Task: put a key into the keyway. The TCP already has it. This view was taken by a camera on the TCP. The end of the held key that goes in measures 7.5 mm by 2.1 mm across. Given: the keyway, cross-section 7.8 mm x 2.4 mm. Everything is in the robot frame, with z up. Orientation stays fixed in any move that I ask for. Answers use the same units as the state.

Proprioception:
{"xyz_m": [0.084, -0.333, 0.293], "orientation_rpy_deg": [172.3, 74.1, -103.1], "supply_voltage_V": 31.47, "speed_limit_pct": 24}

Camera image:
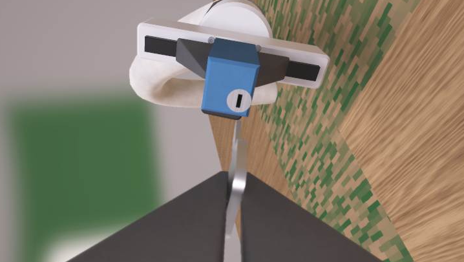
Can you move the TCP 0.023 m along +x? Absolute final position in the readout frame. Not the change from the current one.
[0.107, -0.333, 0.293]
